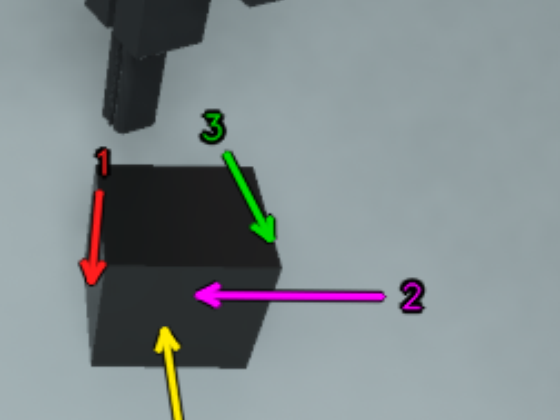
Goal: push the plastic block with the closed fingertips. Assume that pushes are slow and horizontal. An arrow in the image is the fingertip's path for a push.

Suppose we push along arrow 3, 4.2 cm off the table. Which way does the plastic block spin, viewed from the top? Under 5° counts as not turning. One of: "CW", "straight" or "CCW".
CW
